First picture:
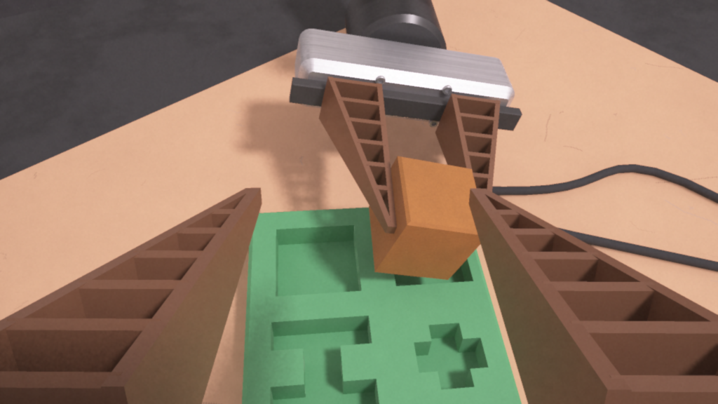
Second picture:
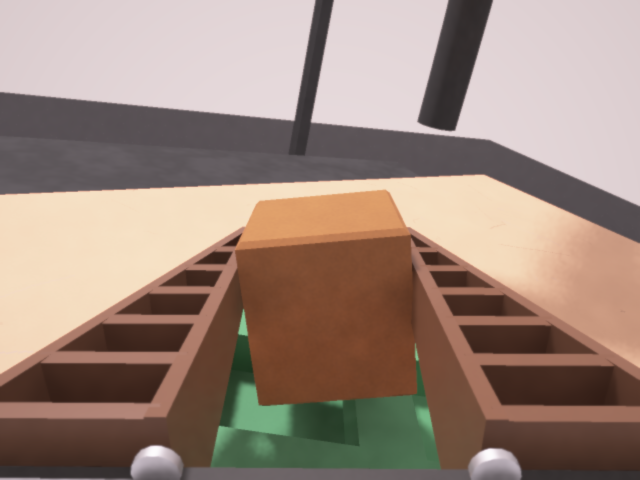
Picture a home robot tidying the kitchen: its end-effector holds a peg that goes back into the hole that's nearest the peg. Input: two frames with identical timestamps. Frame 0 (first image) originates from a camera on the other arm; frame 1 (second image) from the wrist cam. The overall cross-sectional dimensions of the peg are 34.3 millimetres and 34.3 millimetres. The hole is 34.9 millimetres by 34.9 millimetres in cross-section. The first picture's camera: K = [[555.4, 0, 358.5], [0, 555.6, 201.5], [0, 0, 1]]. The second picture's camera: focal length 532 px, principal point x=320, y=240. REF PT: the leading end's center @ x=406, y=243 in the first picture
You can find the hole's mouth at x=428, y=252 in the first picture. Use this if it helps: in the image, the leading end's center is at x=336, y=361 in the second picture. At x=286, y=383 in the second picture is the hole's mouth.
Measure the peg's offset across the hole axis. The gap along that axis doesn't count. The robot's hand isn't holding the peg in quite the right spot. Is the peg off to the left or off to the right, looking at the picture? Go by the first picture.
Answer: It's off to the left.

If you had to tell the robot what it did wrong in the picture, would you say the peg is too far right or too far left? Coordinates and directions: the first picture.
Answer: I'd say it's too far left.

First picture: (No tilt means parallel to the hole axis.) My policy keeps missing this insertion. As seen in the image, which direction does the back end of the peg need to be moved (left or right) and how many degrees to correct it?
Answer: Left, 17.2 degrees

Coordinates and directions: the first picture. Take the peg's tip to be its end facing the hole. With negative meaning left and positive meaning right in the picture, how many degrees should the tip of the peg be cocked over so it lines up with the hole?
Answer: 17.2°

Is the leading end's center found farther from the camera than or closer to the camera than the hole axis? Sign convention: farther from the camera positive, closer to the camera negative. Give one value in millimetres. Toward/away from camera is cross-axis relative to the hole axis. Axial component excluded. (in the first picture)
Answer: -4.0
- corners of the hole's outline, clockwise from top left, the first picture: x=386, y=225, x=457, y=221, x=473, y=281, x=396, y=286
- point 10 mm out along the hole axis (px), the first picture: x=430, y=238
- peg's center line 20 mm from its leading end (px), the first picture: x=424, y=219
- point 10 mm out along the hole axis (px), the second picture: x=293, y=350
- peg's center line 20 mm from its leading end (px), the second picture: x=329, y=287
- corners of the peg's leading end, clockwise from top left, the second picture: x=277, y=334, x=392, y=325, x=410, y=395, x=265, y=406
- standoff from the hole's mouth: 8.3 mm
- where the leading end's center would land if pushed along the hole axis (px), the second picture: x=329, y=387
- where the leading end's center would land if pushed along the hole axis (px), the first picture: x=404, y=254
